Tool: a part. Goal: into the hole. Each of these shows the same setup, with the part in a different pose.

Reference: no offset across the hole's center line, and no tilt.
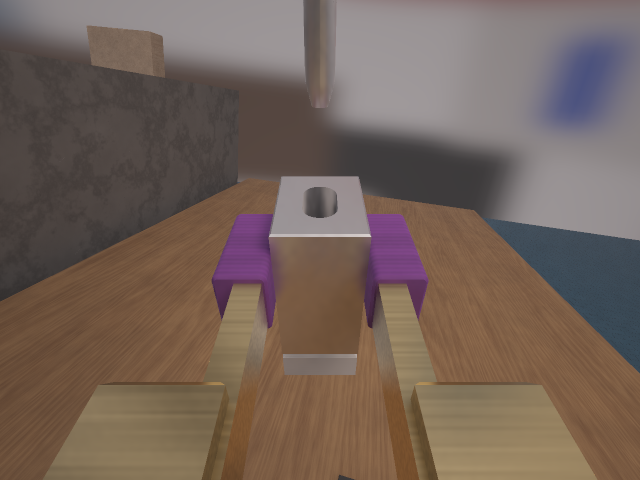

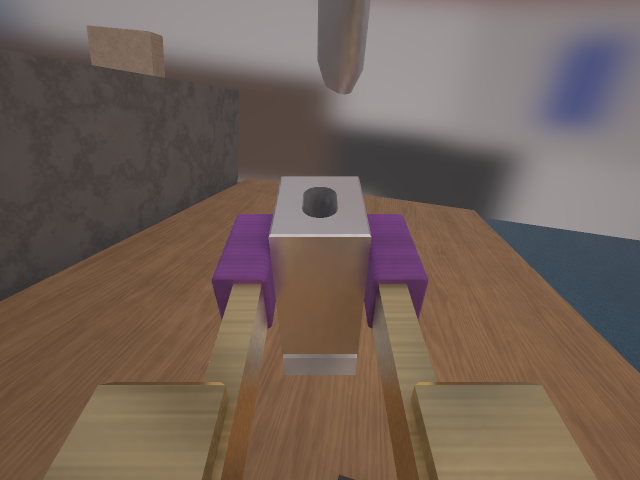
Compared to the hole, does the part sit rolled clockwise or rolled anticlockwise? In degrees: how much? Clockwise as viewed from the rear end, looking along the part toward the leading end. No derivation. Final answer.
anticlockwise, 33°

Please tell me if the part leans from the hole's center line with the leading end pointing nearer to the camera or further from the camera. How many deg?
further, 6°

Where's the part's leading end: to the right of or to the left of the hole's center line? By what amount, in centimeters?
right, 0.31 cm

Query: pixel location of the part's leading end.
(337, 88)

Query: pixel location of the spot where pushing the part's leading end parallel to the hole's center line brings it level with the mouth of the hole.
(334, 191)

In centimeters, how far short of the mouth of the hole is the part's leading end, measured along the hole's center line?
2.08 cm

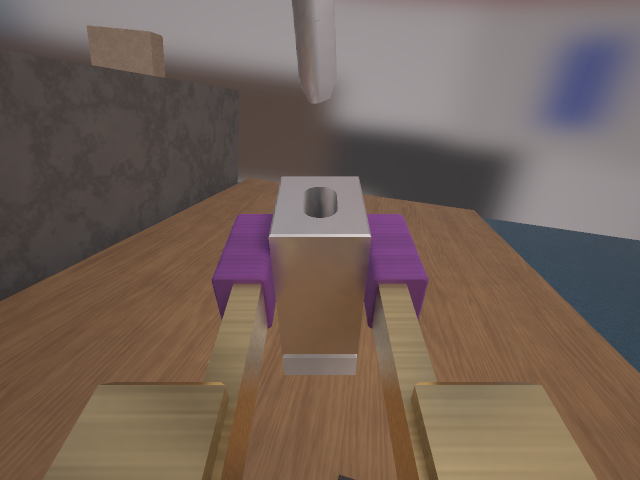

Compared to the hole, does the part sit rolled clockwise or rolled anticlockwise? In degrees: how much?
clockwise, 33°

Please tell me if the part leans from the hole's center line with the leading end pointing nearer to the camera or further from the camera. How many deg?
nearer, 1°

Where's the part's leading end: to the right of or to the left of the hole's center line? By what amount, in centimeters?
0.00 cm

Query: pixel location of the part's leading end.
(319, 99)

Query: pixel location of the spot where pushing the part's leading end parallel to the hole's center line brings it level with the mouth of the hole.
(319, 170)

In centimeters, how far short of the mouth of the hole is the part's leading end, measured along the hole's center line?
1.64 cm

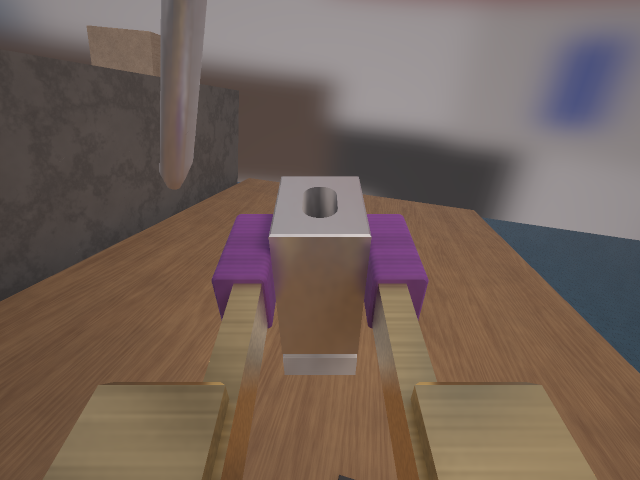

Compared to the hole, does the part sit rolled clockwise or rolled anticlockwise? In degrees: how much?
clockwise, 1°

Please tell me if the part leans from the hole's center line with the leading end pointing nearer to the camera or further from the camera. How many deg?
further, 12°

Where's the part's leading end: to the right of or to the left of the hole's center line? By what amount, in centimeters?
left, 2.92 cm

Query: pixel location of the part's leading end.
(176, 181)

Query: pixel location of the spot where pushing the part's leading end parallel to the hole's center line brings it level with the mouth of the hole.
(178, 187)

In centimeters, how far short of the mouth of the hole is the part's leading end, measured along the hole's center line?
0.15 cm

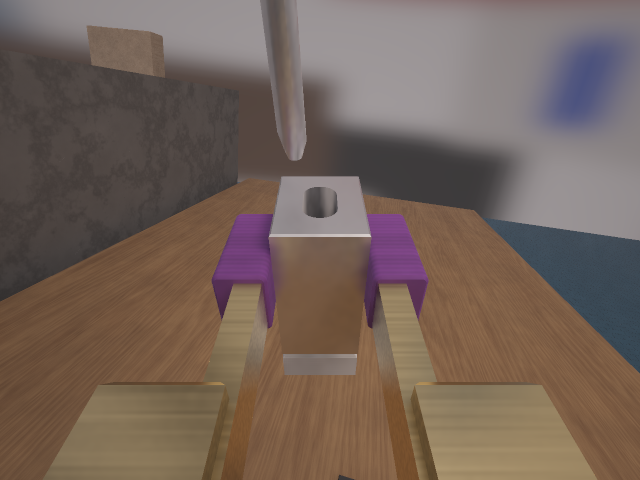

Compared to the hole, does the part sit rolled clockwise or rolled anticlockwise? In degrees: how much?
anticlockwise, 17°

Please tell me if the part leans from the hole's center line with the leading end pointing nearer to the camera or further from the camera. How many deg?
further, 4°

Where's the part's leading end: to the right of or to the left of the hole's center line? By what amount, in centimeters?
left, 0.53 cm

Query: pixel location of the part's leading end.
(293, 153)

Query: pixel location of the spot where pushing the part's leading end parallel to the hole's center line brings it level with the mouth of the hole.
(295, 187)

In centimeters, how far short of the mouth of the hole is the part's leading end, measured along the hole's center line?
0.77 cm

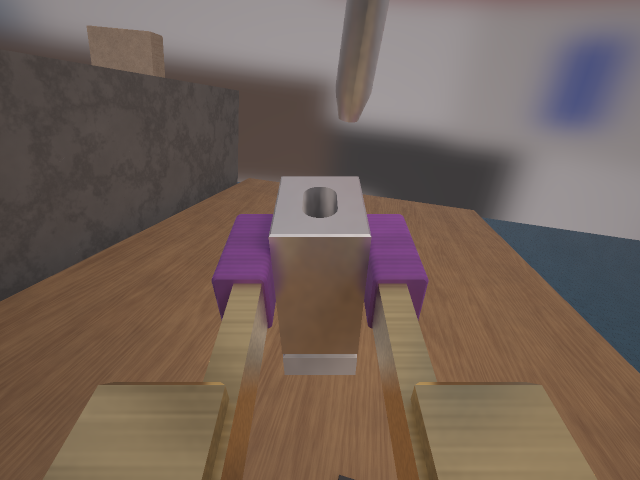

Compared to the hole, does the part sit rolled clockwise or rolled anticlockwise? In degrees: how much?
clockwise, 5°

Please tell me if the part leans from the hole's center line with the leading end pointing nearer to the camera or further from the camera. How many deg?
further, 4°

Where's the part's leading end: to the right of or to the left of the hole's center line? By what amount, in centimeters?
right, 0.45 cm

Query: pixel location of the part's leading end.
(348, 114)

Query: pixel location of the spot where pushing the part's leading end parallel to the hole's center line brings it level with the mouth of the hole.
(342, 231)

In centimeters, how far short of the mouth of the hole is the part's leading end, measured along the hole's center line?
2.07 cm

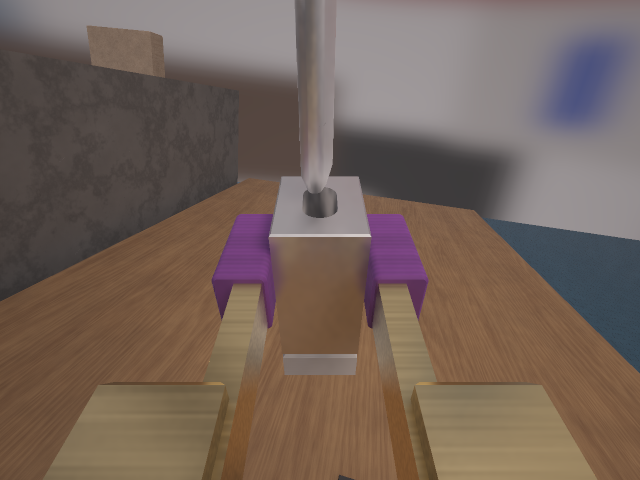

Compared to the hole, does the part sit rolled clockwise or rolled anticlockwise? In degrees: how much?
clockwise, 18°

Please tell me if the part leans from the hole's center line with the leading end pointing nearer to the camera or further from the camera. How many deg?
0°

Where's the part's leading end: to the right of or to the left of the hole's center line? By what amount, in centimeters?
left, 0.05 cm

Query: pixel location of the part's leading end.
(317, 186)

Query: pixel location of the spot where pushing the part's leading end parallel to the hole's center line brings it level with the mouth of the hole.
(317, 194)

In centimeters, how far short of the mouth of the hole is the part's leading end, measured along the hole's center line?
0.18 cm
